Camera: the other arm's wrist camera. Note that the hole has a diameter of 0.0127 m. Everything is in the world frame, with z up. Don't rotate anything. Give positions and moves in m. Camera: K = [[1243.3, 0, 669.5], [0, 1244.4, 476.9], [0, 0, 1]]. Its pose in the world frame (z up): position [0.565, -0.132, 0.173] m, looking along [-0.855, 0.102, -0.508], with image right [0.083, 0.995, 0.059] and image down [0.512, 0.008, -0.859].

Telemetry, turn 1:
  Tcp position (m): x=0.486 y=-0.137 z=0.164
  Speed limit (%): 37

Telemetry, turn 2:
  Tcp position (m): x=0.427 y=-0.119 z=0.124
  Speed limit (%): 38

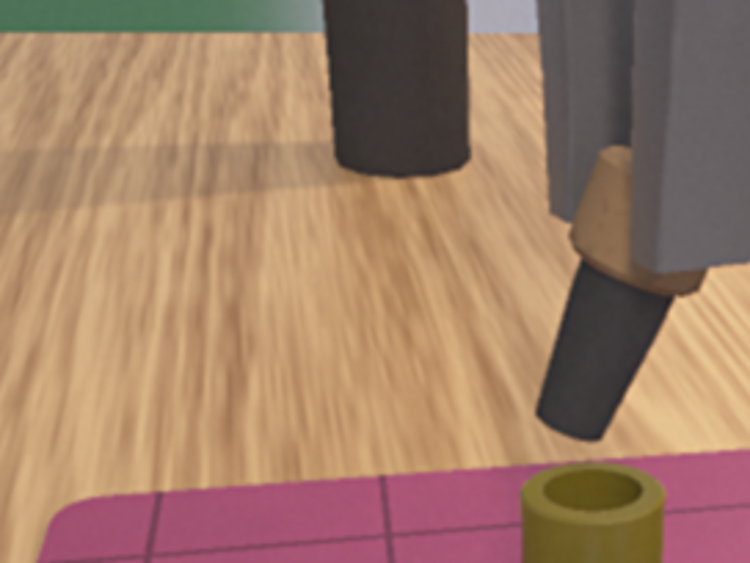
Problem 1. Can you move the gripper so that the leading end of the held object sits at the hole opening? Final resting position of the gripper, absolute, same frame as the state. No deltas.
x=0.427 y=-0.116 z=0.115
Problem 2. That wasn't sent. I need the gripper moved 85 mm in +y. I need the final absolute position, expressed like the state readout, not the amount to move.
x=0.427 y=-0.034 z=0.124
